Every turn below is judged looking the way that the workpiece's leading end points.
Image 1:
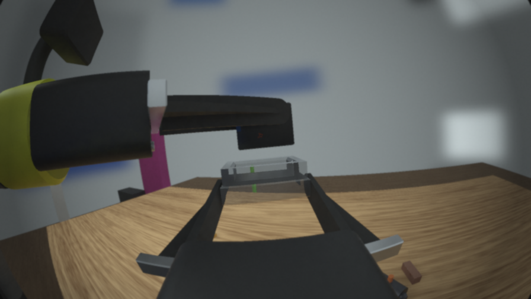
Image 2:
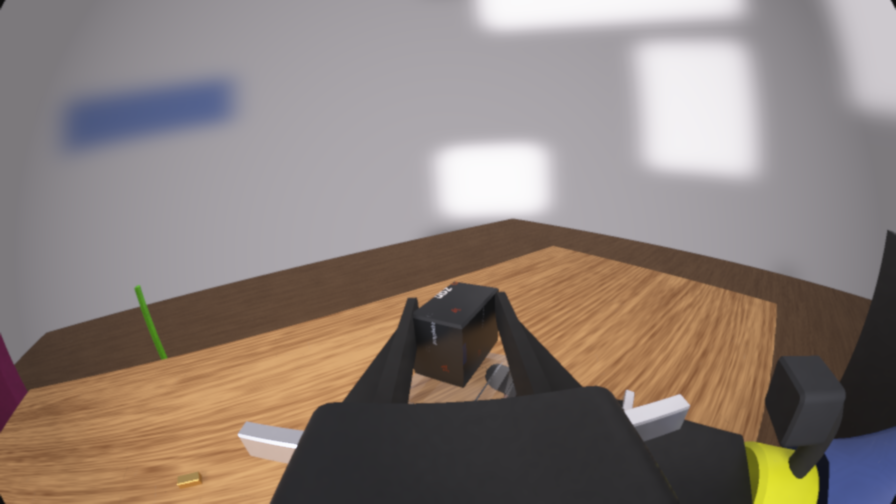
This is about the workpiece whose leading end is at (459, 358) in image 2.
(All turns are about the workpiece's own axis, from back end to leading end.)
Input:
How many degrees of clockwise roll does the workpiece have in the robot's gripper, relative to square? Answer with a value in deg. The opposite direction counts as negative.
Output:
+28.3

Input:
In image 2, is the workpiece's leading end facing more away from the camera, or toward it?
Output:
away
